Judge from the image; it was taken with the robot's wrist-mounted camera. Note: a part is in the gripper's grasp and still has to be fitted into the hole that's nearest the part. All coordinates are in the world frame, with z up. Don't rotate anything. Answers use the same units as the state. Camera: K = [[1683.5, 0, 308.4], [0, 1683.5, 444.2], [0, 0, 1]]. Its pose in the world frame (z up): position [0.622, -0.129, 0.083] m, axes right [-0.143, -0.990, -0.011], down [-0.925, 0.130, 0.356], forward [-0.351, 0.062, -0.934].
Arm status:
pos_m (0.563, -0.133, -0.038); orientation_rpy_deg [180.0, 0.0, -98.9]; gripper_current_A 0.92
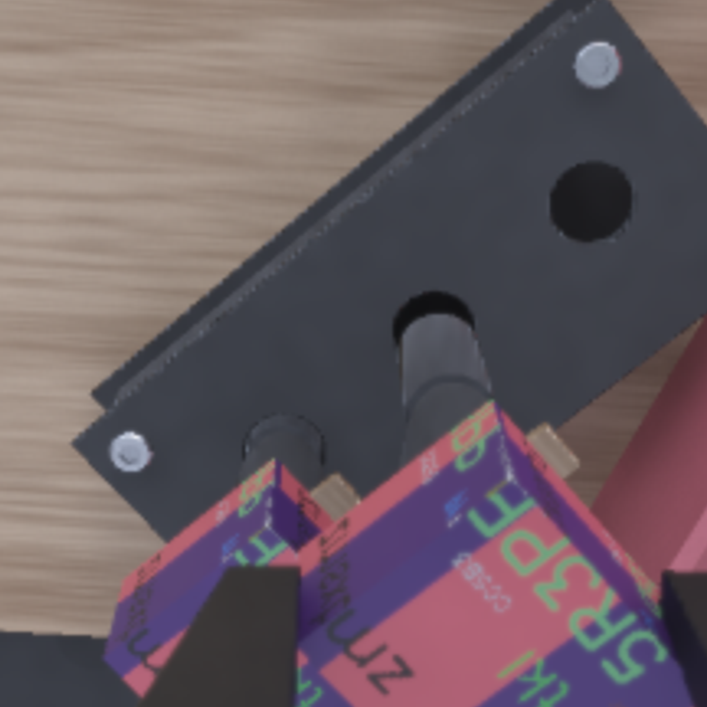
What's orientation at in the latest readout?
[180.0, 0.0, -98.9]
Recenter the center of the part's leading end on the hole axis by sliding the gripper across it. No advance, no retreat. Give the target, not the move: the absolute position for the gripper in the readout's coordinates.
(0.563, -0.133, -0.038)
